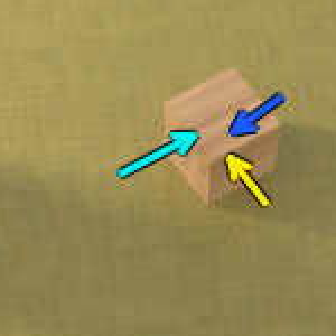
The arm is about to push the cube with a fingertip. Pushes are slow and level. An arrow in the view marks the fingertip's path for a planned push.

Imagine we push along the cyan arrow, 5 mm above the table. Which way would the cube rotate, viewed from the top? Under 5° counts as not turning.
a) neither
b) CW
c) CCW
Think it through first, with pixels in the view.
The push goes from [122, 173] to [193, 135].
In the view, it goes mostly right.
The center of mass is at [220, 136]. Projected to the push's height, it's at [219, 152].
The push's line passes above the center of mass.
Pushing right, above the center of mass, turns it clockwise.
Answer: b
